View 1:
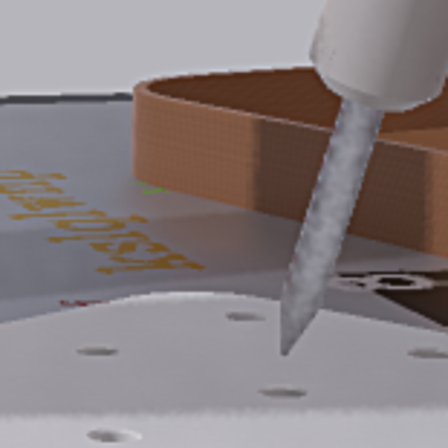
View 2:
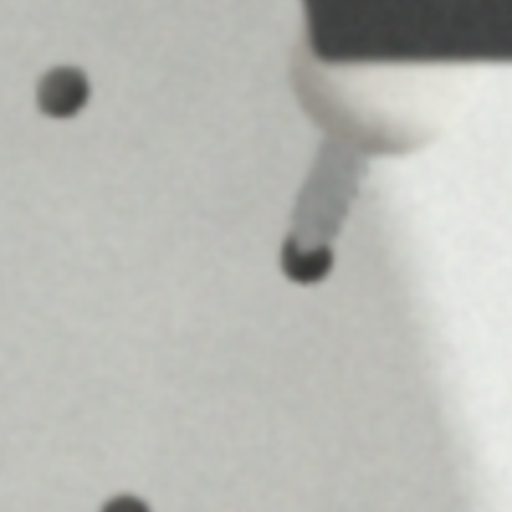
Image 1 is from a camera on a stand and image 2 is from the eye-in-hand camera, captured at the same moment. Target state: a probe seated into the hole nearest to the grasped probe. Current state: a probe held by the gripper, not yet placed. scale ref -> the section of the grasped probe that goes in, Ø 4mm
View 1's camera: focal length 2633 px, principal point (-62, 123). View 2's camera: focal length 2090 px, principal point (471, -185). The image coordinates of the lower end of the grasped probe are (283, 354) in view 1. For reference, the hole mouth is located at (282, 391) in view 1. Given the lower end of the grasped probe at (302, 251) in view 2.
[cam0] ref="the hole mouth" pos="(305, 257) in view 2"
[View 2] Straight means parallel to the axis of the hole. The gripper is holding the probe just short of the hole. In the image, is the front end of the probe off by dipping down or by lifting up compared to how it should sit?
down

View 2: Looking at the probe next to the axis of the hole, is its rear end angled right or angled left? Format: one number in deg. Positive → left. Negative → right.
-13

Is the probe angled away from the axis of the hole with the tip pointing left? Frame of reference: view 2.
Yes

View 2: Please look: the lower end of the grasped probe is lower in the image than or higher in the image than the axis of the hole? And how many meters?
0.0000 m
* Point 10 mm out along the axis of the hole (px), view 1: (285, 292)
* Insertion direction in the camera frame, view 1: [-0.01, 0.99, 0.14]
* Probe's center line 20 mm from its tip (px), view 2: (350, 141)
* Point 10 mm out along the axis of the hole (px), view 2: (297, 240)
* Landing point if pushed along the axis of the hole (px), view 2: (305, 257)
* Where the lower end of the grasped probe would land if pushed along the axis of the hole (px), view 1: (282, 391)
